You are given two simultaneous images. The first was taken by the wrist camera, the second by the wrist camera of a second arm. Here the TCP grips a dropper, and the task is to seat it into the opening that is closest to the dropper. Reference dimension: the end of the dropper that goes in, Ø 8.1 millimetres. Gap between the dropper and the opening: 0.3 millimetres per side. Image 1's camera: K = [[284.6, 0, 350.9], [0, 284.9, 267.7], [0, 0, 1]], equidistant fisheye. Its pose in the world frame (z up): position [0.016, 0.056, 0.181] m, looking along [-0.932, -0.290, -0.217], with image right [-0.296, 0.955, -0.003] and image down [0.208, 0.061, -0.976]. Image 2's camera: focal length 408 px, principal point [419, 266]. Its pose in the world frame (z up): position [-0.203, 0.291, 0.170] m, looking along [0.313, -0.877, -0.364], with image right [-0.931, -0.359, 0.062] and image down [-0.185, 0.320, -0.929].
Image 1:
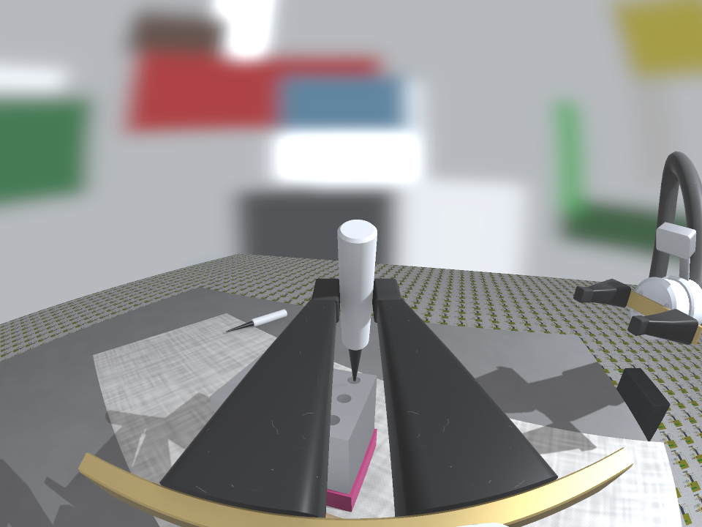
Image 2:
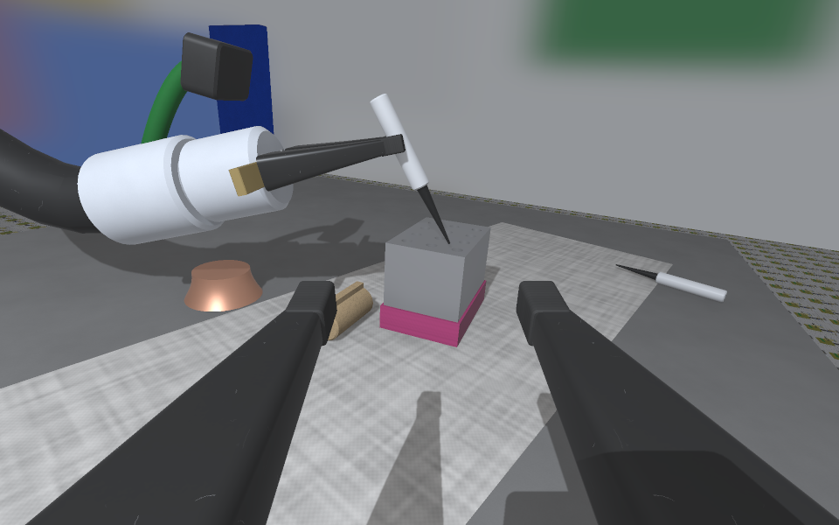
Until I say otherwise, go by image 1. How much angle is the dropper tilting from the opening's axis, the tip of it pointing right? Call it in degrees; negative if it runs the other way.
0
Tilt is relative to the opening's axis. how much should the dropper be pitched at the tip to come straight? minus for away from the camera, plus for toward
+30°
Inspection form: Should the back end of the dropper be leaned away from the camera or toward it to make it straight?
The back end should be leaned 30° away from the camera.
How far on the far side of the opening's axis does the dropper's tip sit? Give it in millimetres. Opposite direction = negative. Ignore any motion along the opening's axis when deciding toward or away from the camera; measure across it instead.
-6.2
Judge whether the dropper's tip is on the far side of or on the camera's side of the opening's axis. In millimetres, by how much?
camera's side, 6.2 mm
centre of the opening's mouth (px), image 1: [353, 380]
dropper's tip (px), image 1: [354, 380]
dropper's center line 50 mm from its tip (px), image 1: [355, 336]
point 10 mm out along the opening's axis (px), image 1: [353, 367]
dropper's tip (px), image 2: [449, 243]
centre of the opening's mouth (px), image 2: [457, 249]
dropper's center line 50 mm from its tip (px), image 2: [419, 182]
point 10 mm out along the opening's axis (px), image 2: [458, 236]
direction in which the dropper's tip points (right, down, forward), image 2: [0.44, 0.84, 0.30]
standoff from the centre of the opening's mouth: 4.4 mm
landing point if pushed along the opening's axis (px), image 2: [448, 249]
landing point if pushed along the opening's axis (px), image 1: [354, 385]
